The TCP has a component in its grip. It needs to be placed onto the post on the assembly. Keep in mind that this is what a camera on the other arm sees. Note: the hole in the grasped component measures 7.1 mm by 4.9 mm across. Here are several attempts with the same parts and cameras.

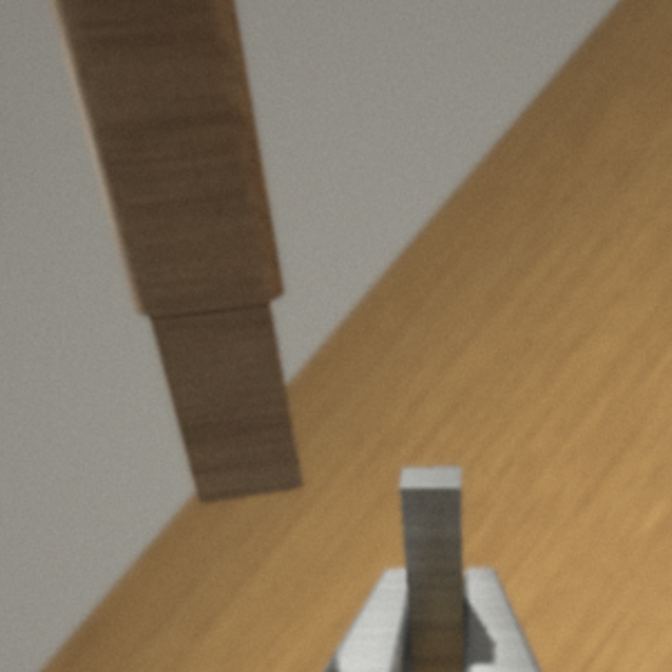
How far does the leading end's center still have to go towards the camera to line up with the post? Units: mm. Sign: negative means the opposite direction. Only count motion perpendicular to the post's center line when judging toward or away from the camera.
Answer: +3.6
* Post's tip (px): (430, 477)
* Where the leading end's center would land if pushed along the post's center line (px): (250, 479)

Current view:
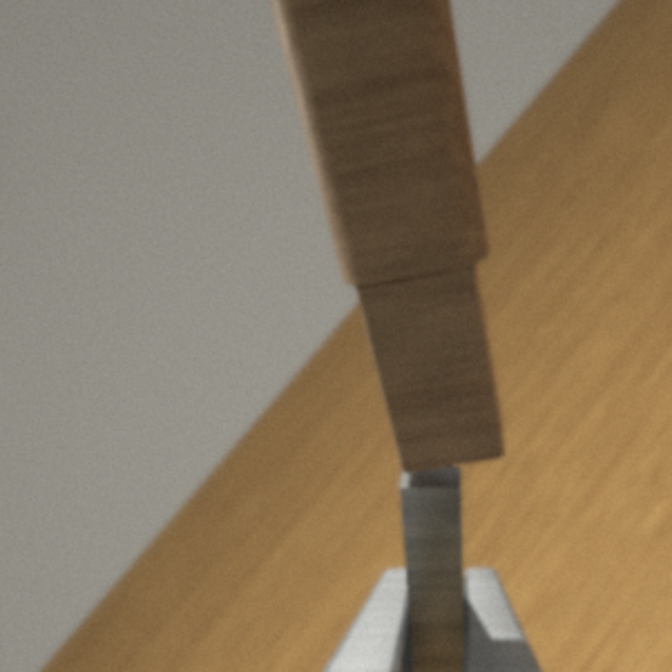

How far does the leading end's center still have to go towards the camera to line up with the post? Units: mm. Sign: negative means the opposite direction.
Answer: +1.1
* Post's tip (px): (430, 477)
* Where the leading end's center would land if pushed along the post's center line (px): (454, 471)

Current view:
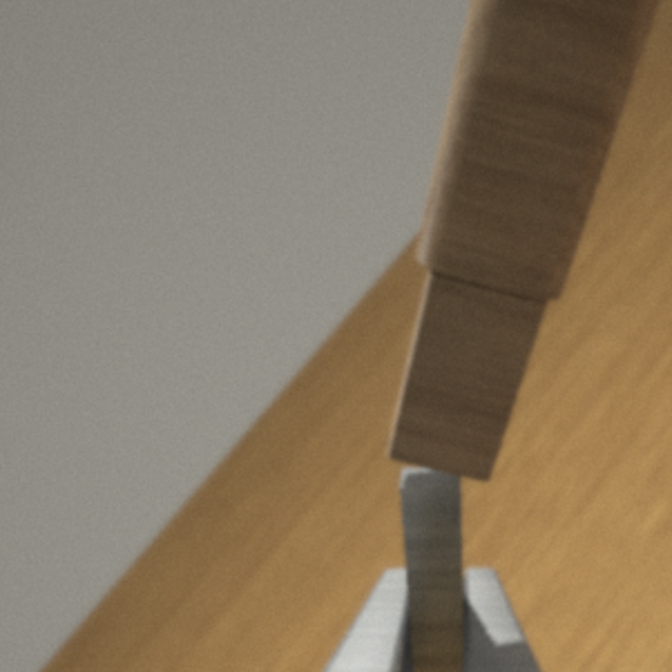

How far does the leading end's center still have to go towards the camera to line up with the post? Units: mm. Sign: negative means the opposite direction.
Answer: -0.1
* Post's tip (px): (430, 477)
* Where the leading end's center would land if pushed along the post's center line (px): (441, 477)

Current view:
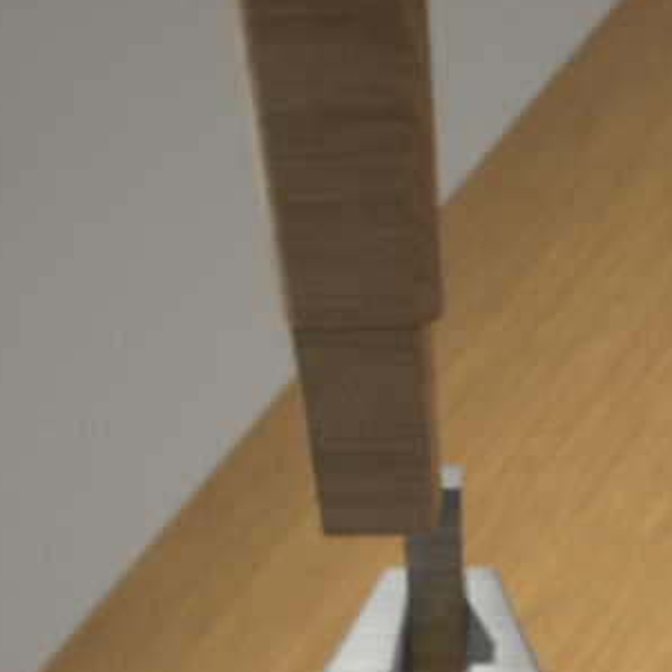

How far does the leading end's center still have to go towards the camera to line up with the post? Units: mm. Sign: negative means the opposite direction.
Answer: -10.1
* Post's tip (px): (430, 477)
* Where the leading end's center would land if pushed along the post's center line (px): (385, 529)

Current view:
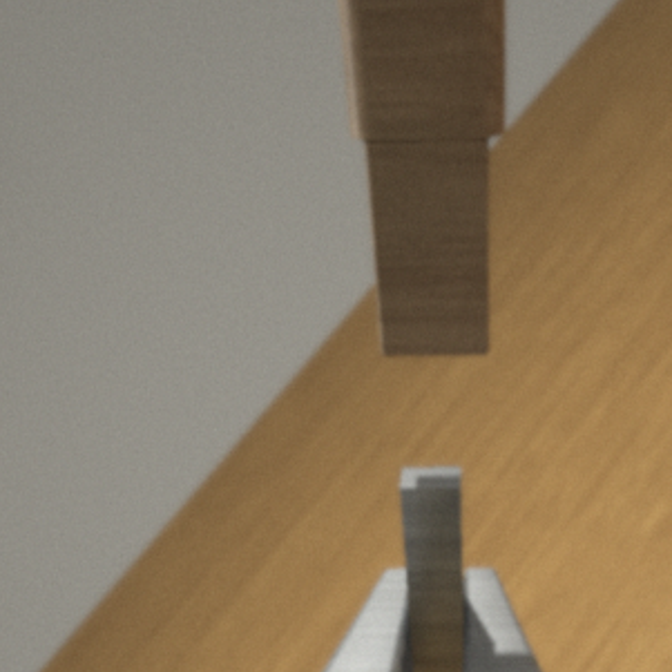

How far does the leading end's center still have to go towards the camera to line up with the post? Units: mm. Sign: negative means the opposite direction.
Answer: +5.6
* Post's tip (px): (430, 477)
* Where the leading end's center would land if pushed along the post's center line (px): (441, 453)

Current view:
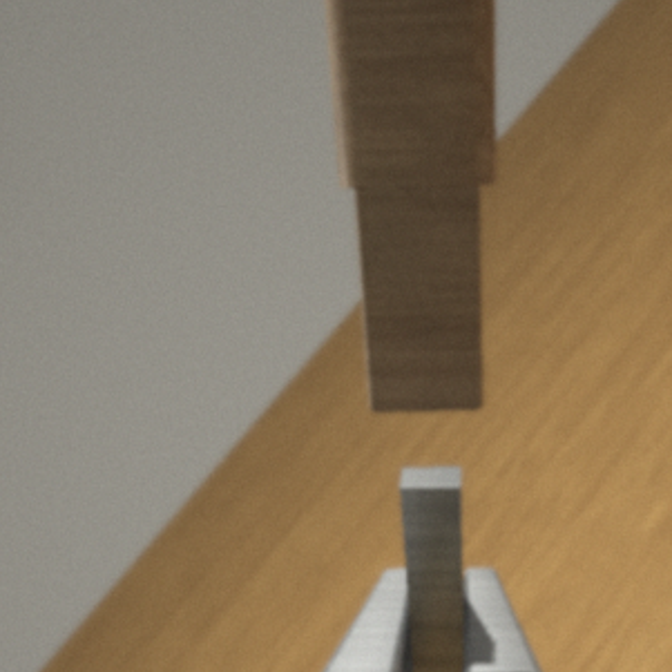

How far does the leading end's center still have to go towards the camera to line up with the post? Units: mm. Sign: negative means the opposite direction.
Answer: -1.9
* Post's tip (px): (430, 477)
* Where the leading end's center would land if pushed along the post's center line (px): (431, 485)

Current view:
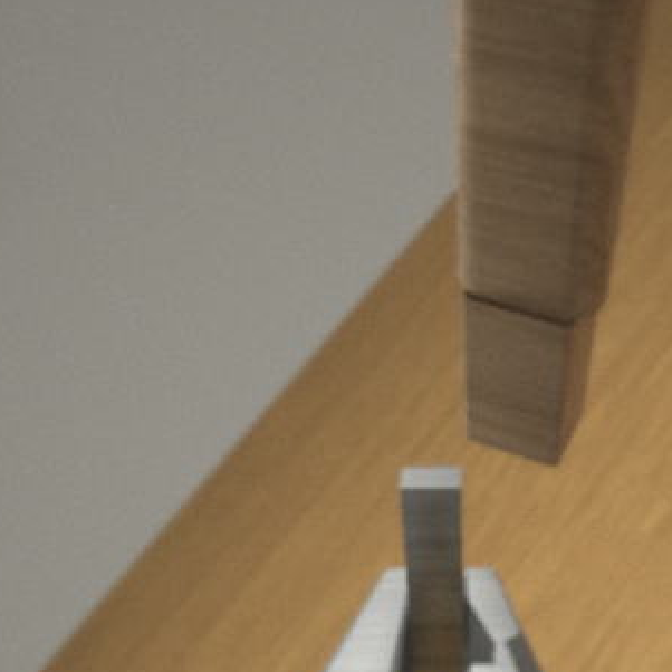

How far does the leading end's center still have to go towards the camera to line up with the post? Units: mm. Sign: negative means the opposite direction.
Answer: +6.2
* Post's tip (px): (430, 477)
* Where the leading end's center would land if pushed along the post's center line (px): (523, 449)

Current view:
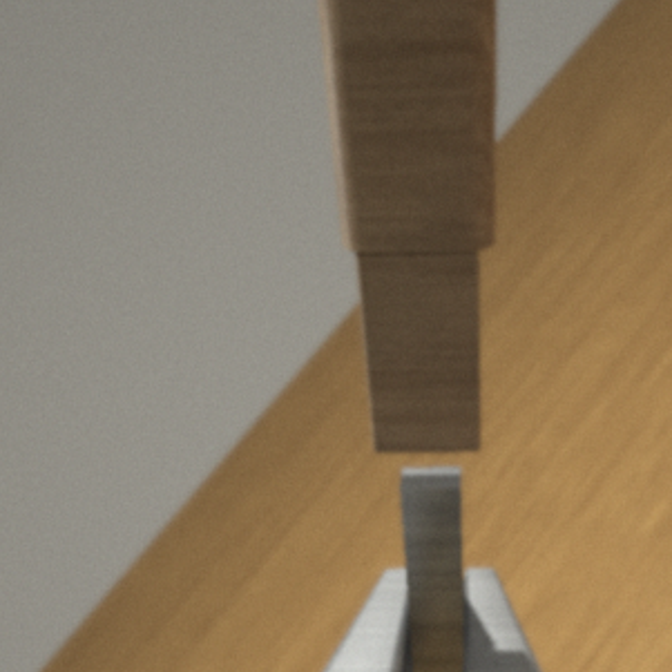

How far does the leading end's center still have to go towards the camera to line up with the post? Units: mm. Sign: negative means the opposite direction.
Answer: 0.0
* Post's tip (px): (430, 477)
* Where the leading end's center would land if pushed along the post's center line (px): (430, 477)
